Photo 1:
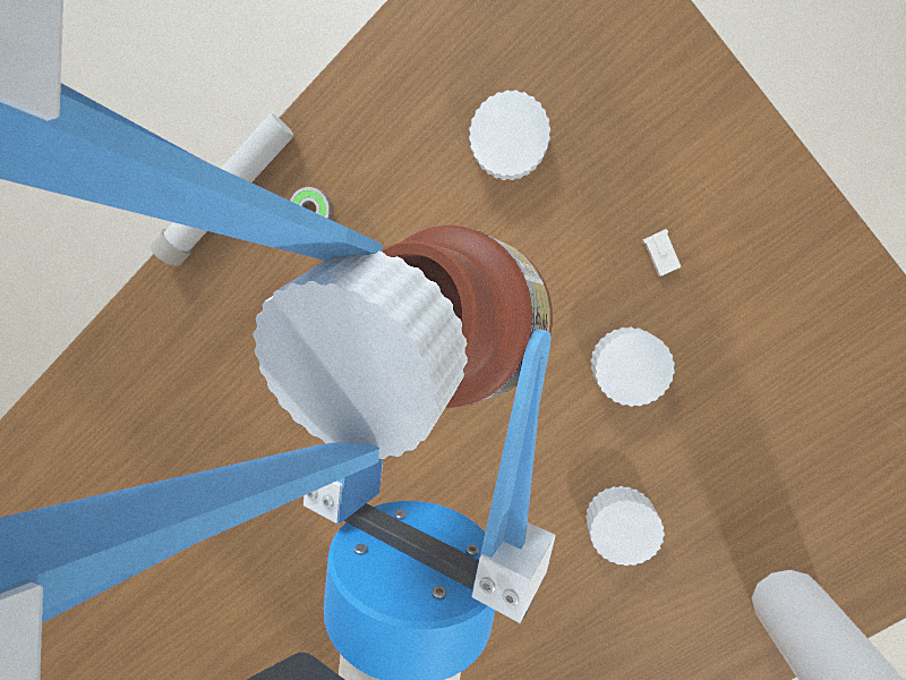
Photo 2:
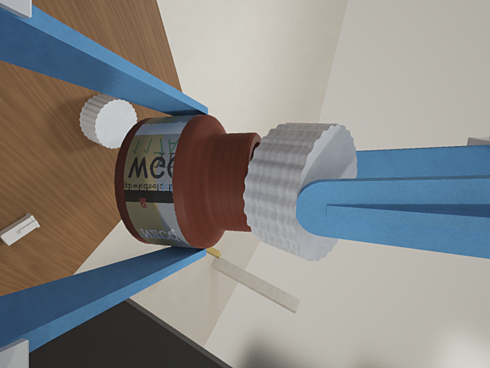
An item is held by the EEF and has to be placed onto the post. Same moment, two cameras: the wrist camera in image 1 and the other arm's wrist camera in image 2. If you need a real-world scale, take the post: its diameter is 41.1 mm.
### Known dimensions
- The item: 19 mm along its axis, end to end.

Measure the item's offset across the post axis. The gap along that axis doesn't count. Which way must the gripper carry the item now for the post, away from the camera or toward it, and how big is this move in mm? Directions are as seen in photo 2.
Away from the camera, 6 mm.
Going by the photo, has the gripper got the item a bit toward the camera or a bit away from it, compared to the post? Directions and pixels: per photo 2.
A bit toward the camera, 6 mm.
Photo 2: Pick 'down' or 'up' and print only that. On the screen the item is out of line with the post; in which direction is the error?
down
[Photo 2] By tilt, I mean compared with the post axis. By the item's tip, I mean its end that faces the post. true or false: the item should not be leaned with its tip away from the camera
true
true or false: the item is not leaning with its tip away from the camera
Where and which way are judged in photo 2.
false
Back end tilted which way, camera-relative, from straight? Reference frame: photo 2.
Toward the camera.
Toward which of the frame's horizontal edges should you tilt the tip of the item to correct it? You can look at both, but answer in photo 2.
Toward the bottom edge
